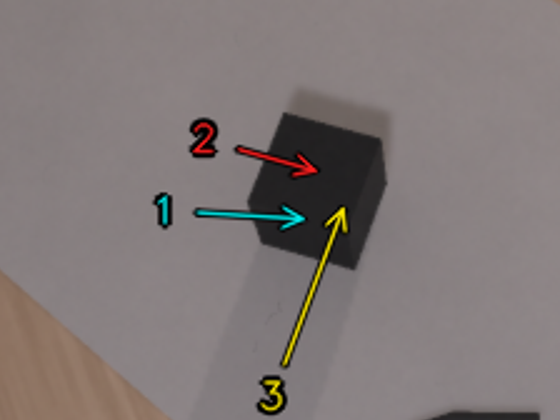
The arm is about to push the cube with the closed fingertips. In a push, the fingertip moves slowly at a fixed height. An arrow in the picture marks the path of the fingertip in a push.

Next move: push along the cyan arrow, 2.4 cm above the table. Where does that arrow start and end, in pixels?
From [197, 212] to [302, 218]

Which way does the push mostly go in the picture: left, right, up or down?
right

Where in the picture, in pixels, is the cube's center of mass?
[319, 192]

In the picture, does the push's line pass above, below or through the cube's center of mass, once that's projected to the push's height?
Below it

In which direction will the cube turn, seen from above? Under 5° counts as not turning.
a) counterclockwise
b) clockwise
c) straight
a
